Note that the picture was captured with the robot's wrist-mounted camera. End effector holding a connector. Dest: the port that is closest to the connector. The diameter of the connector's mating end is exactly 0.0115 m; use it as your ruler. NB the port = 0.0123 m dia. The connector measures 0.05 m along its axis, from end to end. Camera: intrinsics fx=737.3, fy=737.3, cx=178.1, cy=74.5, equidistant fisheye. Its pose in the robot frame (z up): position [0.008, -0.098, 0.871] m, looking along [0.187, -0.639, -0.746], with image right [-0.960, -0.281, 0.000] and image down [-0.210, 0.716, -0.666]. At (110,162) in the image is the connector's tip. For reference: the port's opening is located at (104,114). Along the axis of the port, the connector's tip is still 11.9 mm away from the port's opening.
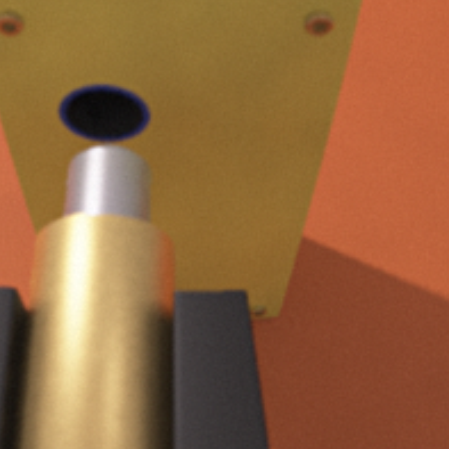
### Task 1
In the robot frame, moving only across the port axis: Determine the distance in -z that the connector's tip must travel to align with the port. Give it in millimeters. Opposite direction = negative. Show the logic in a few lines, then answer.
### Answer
Move right ≈ -1.5 mm, along [-0.95, -0.28, -0.12]
Move away from the camera ≈ 4.4 mm, along [0.12, 0.03, -0.99]
z: -1.5 × -0.12 + 4.4 × -0.99 = -4.2 mm
So: 4.2
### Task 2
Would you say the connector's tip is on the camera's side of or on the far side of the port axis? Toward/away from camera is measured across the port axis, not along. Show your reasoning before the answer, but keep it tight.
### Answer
Leading end at (110,162), port at (104,114)
Gap along the axis ≈ 11.9 mm
Pushed straight in, it lands at (115,97)
Its miss has a component of 18.2 px towards the camera
Scale that way ≈ 4.11 px/mm
Offset = 18.2 / 4.11 = 4.4 mm
So: camera's side
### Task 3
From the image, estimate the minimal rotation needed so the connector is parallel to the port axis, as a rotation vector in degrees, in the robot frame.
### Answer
[0, 0, 0]
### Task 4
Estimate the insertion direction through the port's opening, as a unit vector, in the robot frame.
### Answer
[0.28, -0.96, 0.00]
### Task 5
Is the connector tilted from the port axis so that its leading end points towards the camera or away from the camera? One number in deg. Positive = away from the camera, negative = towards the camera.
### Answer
0
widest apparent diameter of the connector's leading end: 57 px
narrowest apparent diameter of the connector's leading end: 32 px
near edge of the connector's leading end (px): (112,145)
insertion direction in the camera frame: [0.00, -0.75, 0.67]
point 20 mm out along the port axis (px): (95,226)
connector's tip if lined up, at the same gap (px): (99,178)
